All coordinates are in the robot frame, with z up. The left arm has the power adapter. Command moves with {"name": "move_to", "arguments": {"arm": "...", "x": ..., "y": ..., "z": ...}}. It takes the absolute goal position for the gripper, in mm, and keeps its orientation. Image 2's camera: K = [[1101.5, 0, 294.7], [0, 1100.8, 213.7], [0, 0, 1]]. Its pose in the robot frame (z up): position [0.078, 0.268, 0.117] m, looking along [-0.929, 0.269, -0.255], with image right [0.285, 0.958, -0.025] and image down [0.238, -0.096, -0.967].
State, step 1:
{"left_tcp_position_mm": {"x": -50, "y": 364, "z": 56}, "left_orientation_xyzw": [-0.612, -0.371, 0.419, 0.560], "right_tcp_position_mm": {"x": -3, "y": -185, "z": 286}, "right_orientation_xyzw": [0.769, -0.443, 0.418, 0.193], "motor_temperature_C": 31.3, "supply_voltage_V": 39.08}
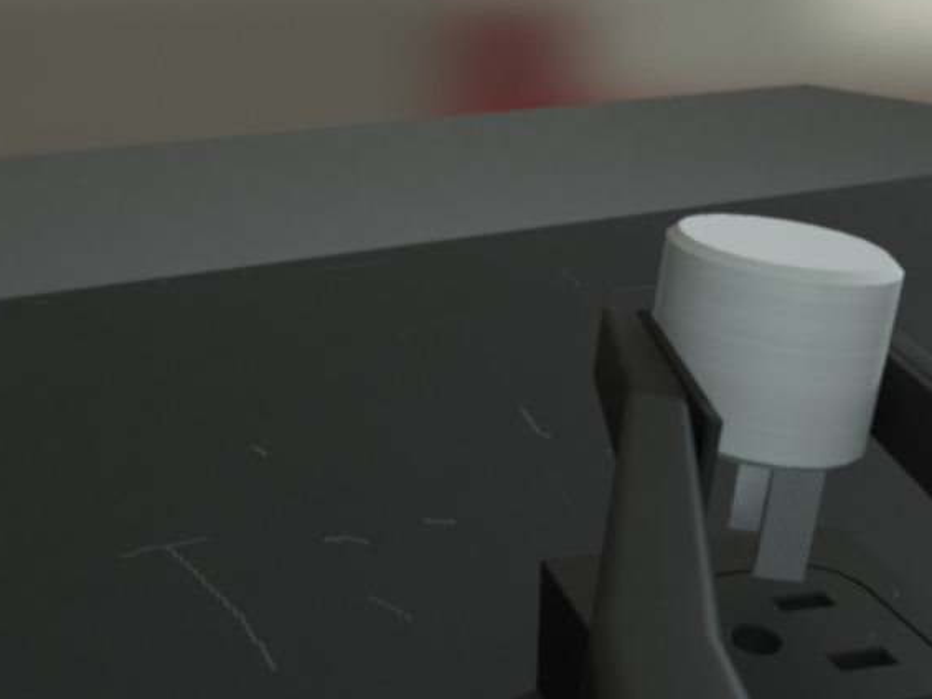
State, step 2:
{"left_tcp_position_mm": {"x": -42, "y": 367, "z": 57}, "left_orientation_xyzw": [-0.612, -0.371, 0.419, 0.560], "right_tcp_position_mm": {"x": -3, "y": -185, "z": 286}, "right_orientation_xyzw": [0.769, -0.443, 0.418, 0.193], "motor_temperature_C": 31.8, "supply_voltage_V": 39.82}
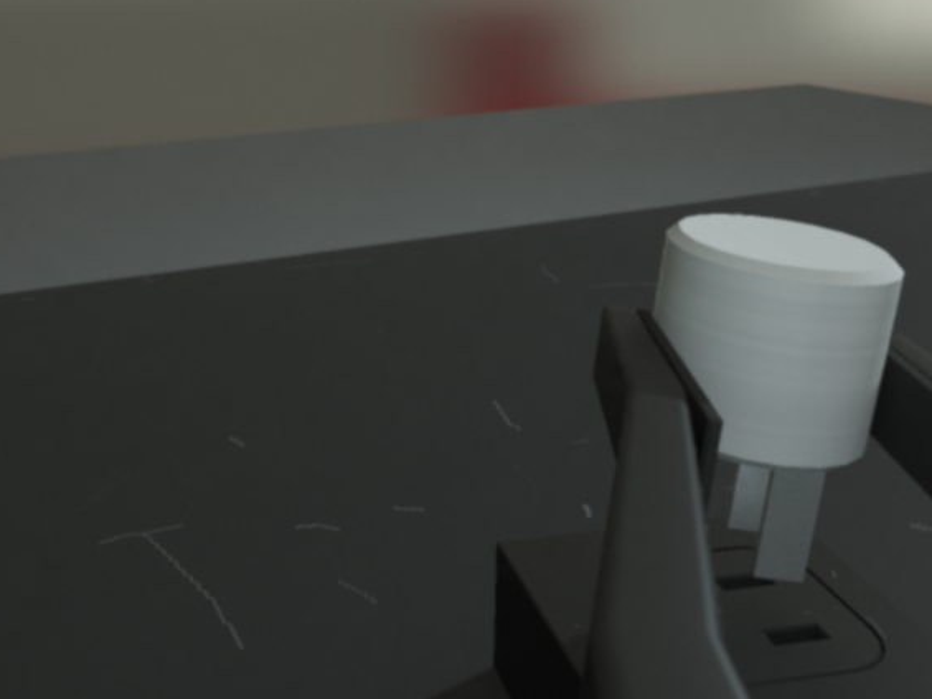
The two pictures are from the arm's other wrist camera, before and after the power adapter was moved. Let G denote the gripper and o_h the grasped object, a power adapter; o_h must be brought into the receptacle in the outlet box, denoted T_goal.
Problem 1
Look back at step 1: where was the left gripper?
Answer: {"x": -50, "y": 364, "z": 56}
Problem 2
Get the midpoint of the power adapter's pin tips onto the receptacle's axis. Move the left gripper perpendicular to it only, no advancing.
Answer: {"name": "move_to", "arguments": {"arm": "left", "x": -39, "y": 367, "z": 57}}
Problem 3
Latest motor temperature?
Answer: 31.8 C
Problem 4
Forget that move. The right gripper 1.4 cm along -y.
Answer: {"name": "move_to", "arguments": {"arm": "right", "x": -3, "y": -199, "z": 286}}
